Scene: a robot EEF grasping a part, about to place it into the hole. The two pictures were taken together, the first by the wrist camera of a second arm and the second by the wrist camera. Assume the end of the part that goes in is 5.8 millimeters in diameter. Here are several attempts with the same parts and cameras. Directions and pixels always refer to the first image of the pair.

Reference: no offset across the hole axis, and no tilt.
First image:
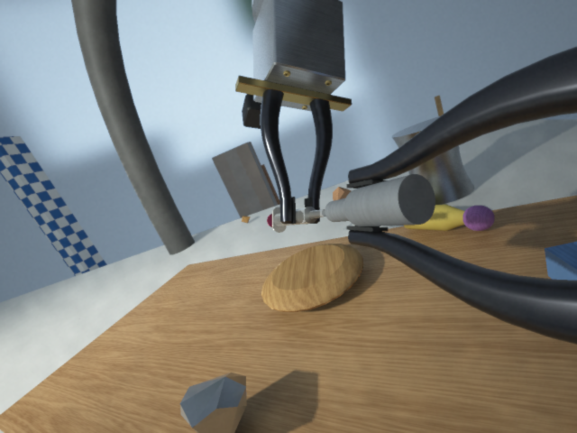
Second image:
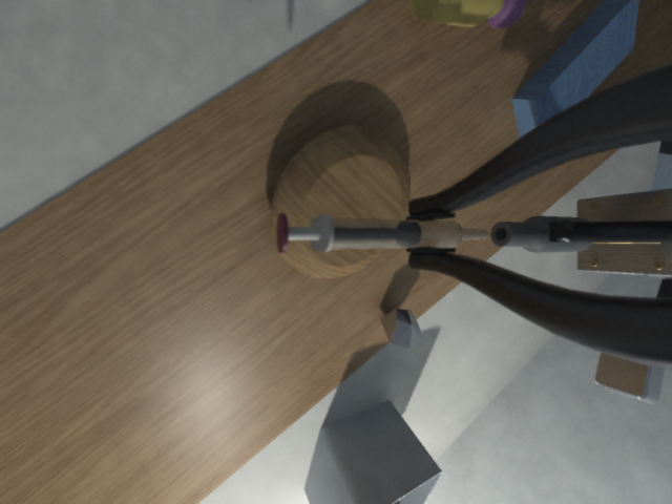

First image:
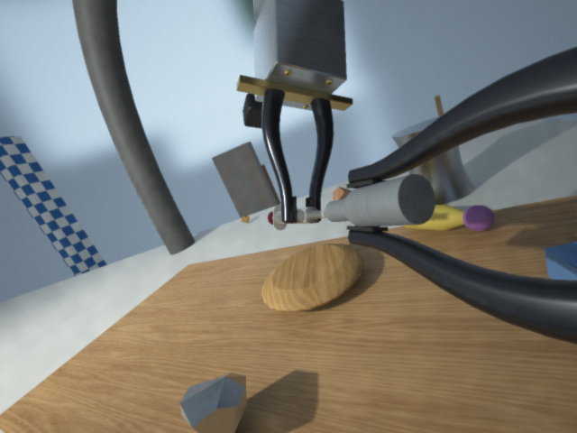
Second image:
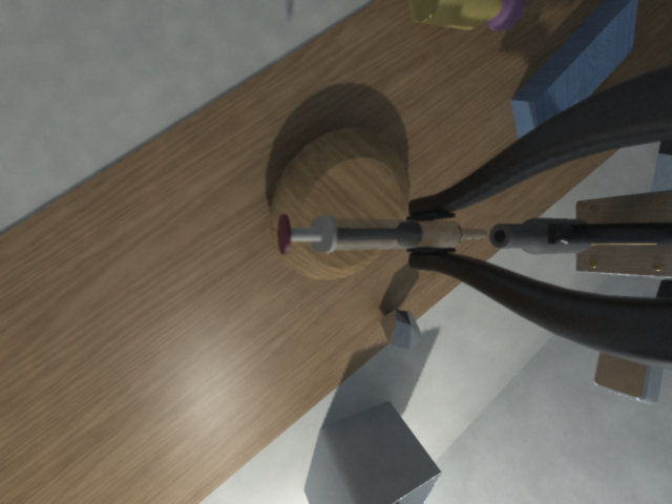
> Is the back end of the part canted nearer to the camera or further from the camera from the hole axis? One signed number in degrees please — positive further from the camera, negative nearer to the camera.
0
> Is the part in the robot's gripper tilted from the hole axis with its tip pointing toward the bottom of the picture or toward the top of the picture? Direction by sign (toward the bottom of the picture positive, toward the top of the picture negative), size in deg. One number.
2
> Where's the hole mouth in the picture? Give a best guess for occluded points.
(333, 211)

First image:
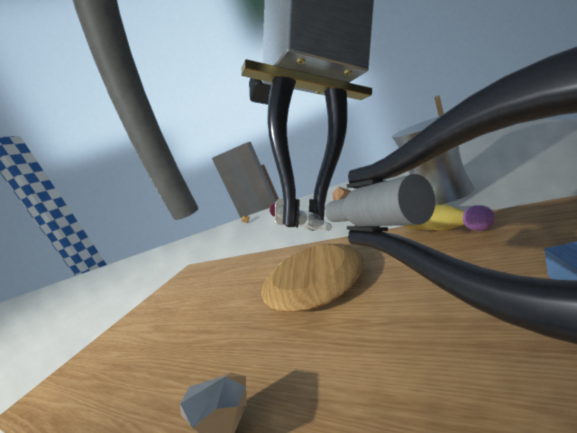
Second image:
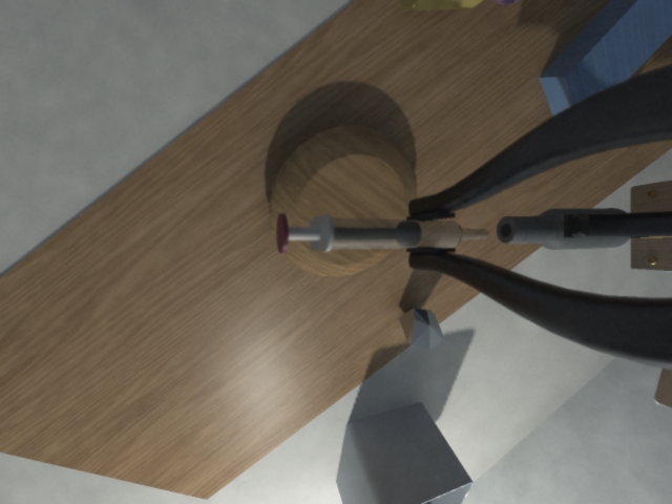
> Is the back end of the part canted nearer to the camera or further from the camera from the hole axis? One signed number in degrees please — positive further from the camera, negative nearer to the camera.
2
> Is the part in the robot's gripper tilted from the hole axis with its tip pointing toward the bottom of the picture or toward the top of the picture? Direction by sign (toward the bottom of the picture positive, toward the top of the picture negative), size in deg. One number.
11
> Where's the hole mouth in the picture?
(333, 211)

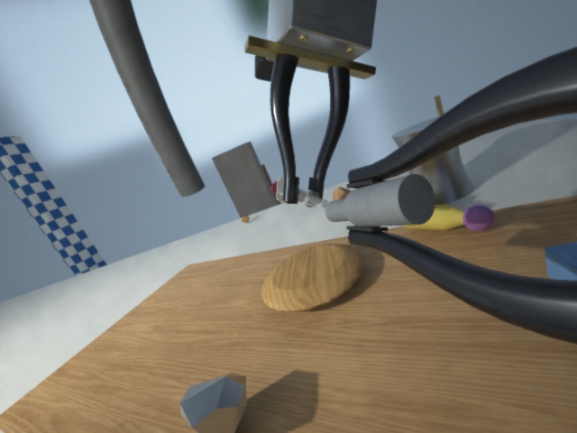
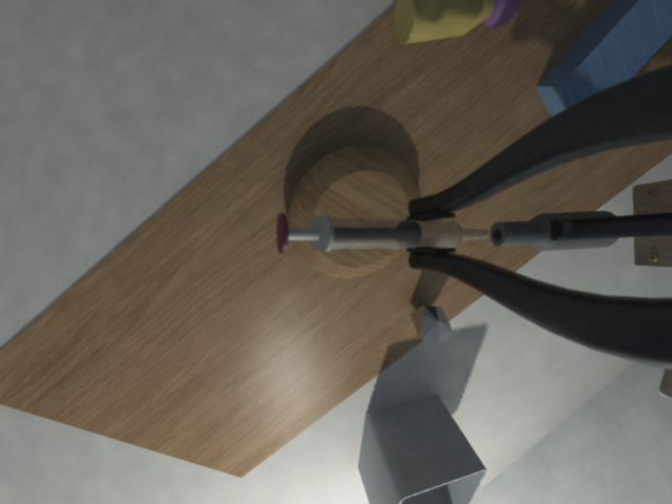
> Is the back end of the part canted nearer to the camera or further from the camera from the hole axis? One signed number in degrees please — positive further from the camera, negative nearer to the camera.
5
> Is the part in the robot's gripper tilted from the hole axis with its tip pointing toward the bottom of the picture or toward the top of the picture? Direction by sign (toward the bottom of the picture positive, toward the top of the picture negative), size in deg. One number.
15
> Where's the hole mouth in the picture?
(333, 211)

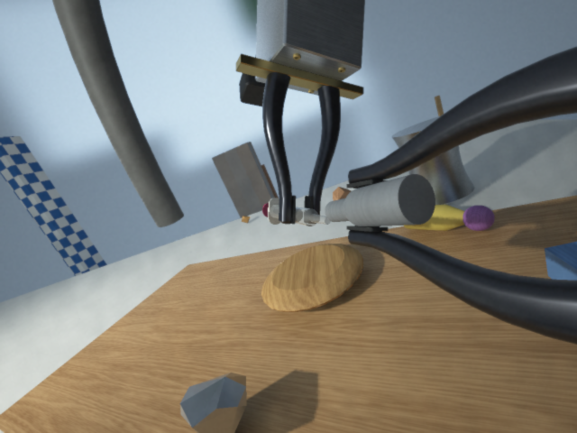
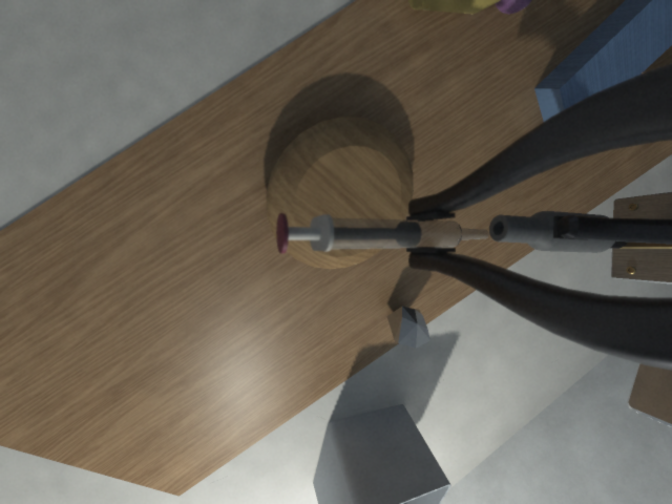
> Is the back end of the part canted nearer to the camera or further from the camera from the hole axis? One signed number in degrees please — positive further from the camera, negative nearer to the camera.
-2
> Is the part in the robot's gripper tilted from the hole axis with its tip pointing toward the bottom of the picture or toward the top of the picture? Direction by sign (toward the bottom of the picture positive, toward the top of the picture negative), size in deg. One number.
9
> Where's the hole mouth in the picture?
(333, 211)

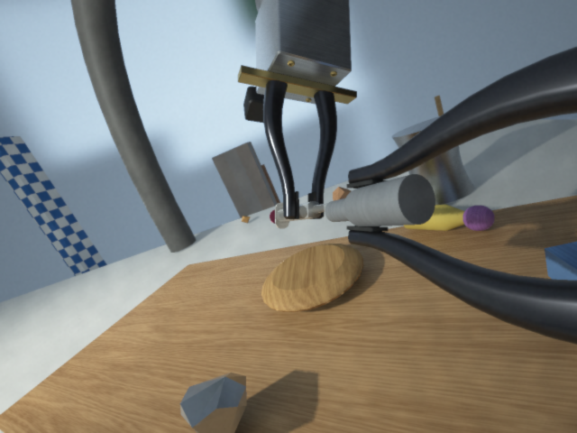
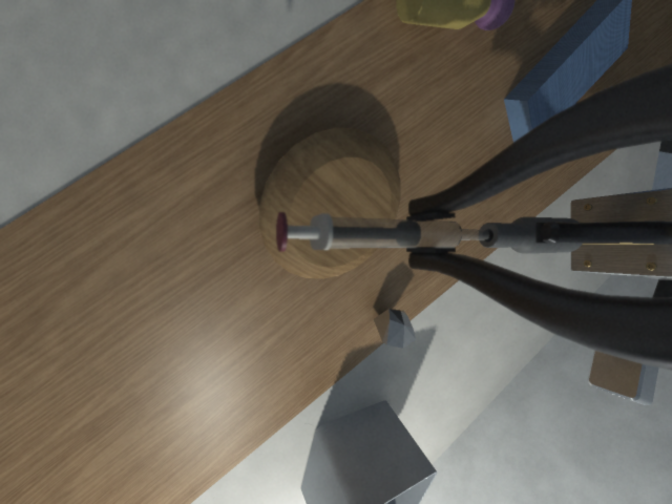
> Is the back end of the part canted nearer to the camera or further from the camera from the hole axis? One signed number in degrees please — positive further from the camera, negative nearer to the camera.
1
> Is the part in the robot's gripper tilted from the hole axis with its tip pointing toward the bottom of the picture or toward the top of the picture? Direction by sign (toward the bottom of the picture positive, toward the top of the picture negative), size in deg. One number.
0
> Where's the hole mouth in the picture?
(333, 211)
